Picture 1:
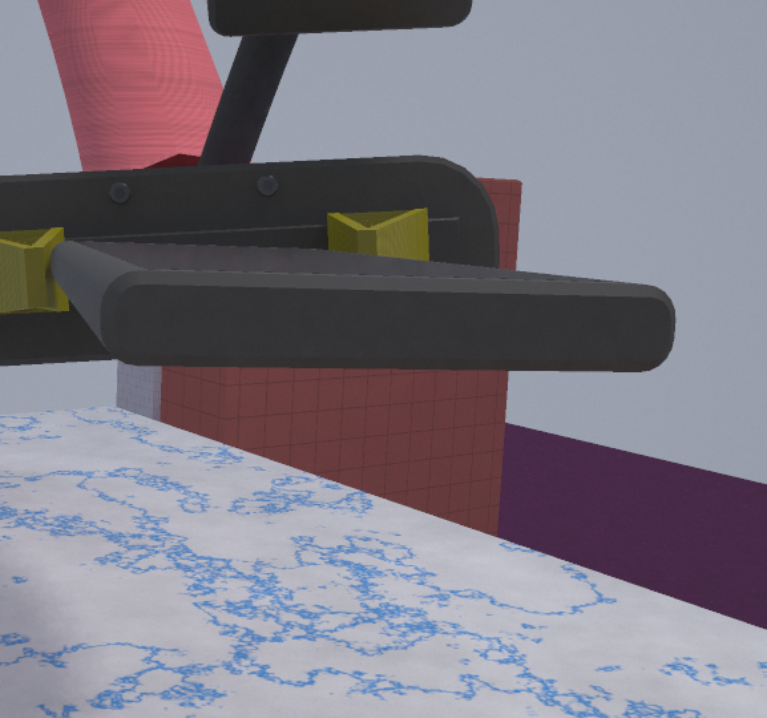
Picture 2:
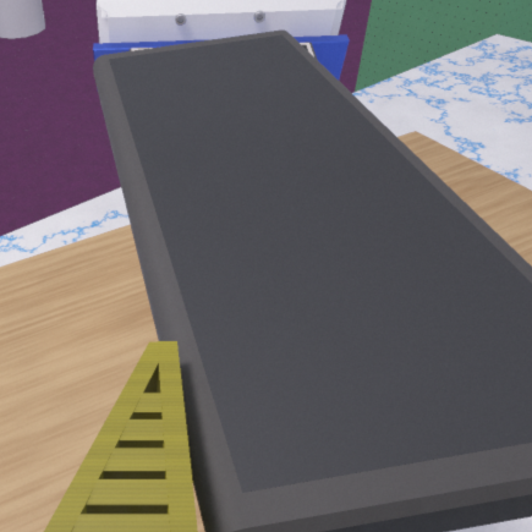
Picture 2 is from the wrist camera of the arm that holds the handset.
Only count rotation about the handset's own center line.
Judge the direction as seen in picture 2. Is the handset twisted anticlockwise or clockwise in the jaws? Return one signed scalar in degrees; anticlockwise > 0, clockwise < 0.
5.1
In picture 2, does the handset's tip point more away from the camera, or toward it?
Away
